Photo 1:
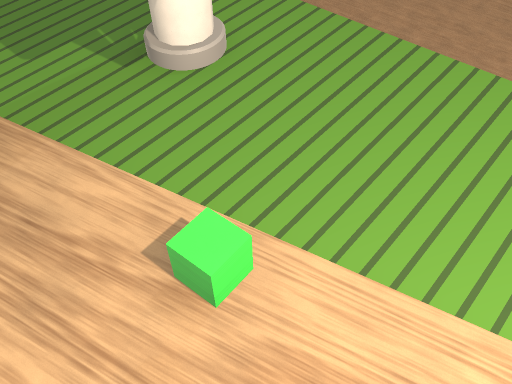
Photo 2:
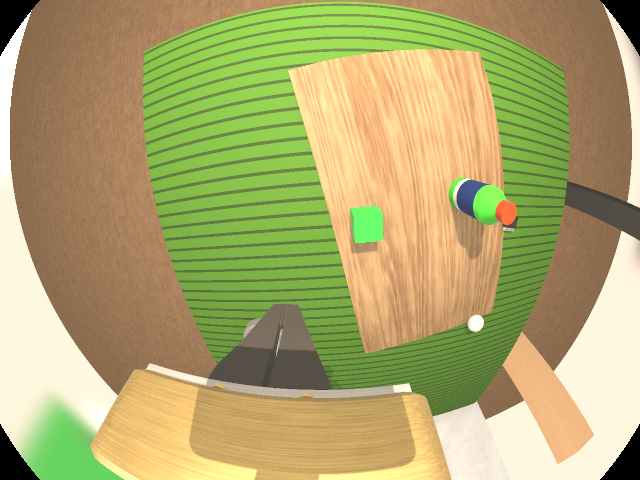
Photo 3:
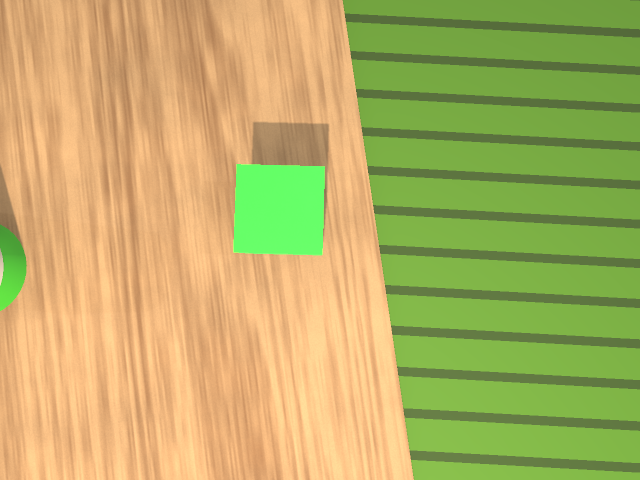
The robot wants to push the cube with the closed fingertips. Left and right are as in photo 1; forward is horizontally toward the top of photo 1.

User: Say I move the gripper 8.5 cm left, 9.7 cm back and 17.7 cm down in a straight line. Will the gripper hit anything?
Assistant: No.
